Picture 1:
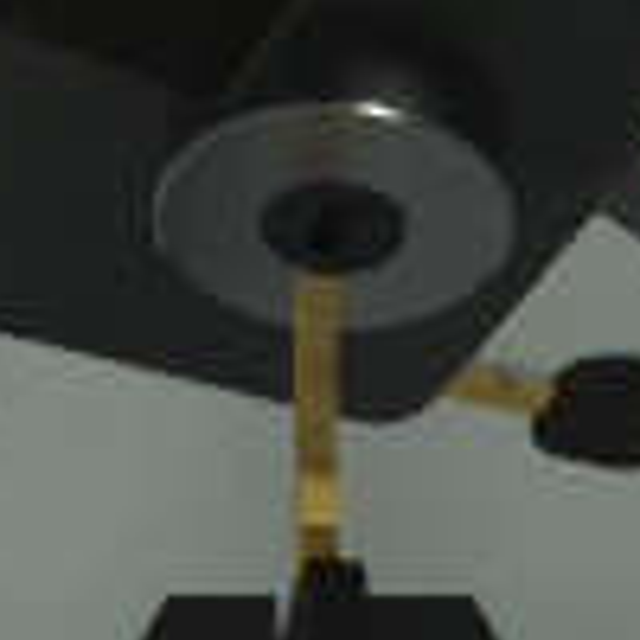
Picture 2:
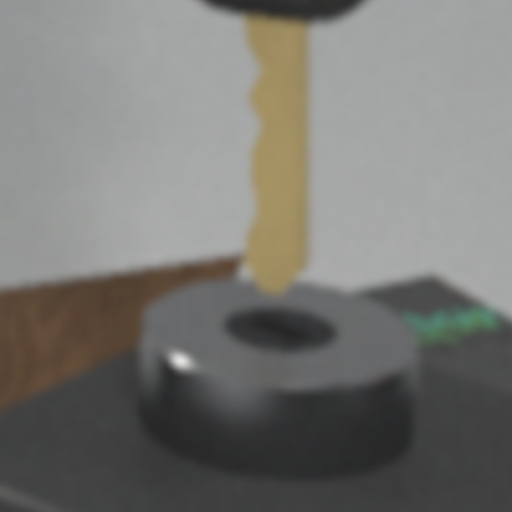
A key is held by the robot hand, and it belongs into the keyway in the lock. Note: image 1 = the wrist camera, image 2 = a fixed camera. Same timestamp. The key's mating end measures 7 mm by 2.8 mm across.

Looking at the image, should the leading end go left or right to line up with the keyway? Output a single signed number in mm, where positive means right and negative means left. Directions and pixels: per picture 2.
0.8
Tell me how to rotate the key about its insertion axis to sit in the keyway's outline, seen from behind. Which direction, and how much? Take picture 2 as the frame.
Clockwise, 14.0 degrees
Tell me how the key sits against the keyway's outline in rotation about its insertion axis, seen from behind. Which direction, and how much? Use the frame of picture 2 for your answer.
Counterclockwise, 14.0 degrees
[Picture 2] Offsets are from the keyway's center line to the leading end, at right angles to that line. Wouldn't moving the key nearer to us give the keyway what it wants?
No
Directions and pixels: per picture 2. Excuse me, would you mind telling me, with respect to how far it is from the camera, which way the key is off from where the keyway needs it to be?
Too near the camera
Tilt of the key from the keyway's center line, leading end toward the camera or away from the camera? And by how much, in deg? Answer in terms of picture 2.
2.7° toward
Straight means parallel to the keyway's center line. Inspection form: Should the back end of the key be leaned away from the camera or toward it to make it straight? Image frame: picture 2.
The back end should be leaned 2.7° toward the camera.
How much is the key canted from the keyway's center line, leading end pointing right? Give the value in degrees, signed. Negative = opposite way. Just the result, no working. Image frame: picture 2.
2.7
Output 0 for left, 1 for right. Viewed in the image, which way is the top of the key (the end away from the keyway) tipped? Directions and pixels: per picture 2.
0
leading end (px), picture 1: (316, 273)
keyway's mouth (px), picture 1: (333, 228)
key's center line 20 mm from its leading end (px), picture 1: (315, 468)
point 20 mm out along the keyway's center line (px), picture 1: (325, 421)
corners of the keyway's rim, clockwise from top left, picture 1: (332, 198), (367, 208), (334, 257), (300, 248)
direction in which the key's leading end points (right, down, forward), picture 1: [0.00, -0.82, 0.57]
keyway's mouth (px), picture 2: (280, 329)
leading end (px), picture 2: (275, 288)
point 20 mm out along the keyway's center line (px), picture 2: (287, 164)
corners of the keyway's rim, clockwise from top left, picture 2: (244, 324), (261, 316), (315, 335), (299, 343)
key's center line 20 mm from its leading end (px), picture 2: (275, 119)
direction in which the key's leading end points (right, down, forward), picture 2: [0.02, 0.99, 0.12]
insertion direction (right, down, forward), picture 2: [-0.02, 0.98, 0.17]
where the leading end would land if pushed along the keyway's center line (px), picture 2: (273, 333)
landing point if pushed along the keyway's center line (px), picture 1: (318, 224)
